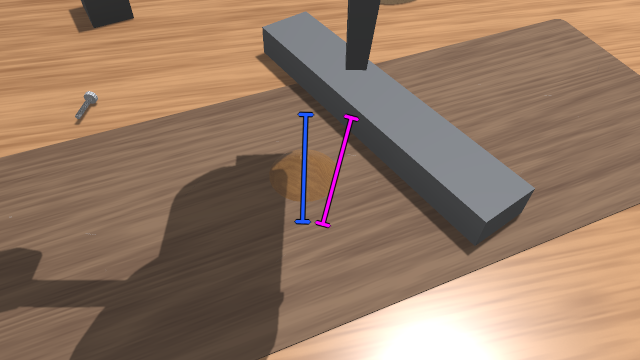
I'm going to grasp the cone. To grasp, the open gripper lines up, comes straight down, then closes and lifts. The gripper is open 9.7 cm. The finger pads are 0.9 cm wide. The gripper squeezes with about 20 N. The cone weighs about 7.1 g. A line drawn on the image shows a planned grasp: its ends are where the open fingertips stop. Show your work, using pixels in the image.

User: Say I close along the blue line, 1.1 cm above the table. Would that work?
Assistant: Open fingertips: [302, 221] and [305, 114]
Way in: clear.
The fingers overlap it by 0.7 cm from their tips.
They meet a corner or a slope.
That's too steep for friction to hold.
Answer: No
